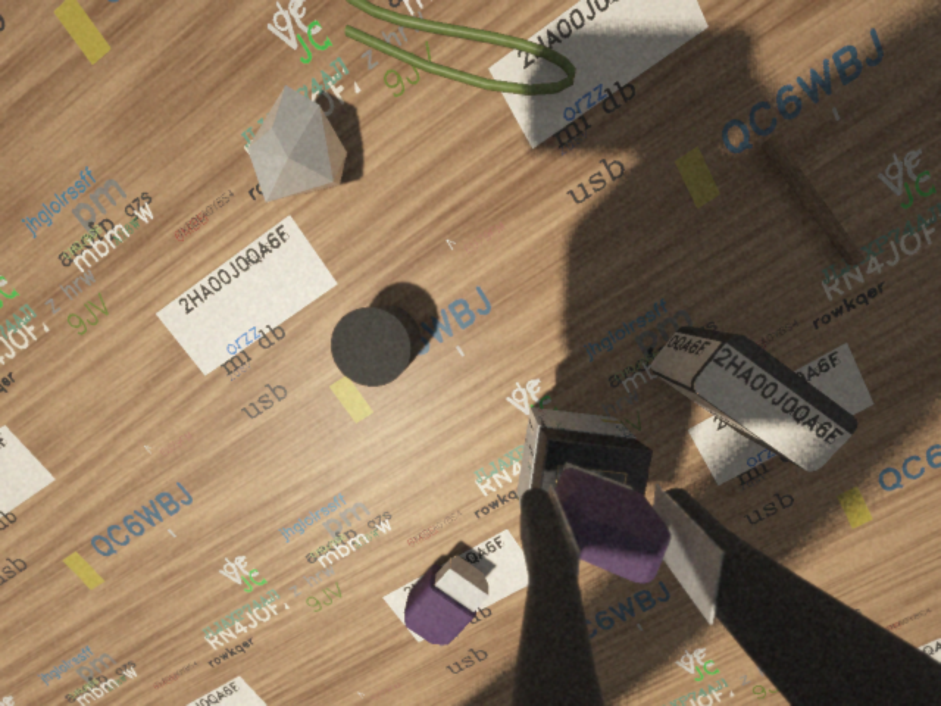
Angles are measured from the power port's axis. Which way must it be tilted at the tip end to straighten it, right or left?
left
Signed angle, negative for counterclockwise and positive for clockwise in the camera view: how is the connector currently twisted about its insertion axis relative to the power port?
11.7°
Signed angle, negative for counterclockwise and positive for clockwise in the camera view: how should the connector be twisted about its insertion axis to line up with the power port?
-11.7°
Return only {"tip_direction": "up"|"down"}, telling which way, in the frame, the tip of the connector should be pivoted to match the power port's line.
{"tip_direction": "up"}
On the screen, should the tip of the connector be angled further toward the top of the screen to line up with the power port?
Yes
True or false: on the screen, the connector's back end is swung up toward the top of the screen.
True
